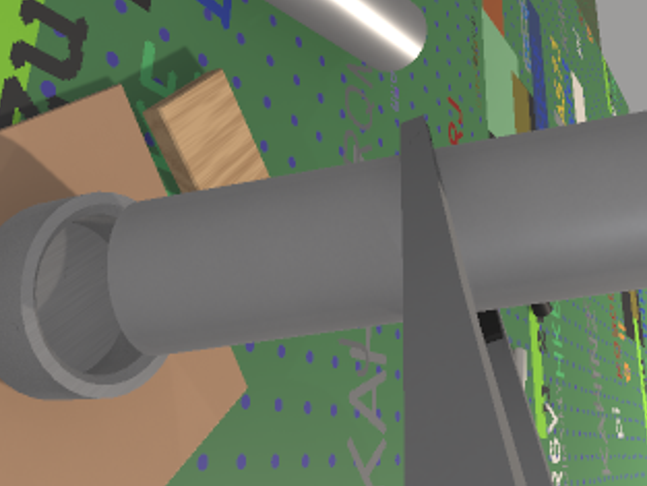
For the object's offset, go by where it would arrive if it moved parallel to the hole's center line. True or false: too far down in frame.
False

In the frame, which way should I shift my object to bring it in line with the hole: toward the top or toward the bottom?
bottom

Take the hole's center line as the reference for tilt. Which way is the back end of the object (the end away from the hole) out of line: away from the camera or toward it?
Away from the camera

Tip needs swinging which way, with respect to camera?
Away from the camera.

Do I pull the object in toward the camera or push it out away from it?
Pull it in toward the camera, 1.2 mm.
